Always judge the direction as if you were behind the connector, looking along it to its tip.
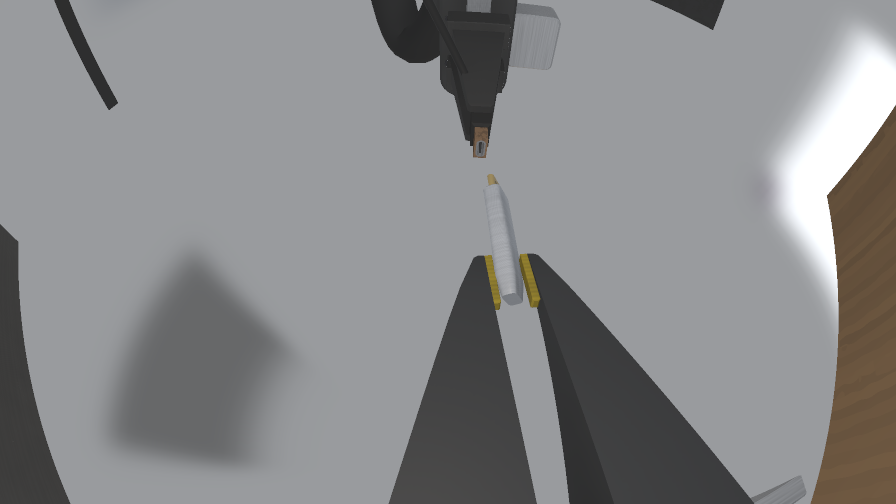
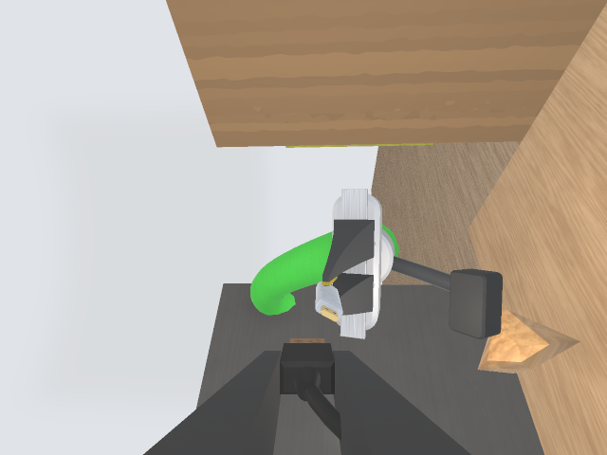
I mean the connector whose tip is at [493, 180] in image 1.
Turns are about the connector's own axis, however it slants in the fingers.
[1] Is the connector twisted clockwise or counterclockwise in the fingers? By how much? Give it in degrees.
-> 27° counterclockwise
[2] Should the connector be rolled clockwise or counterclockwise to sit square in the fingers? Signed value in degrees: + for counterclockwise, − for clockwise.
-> -27
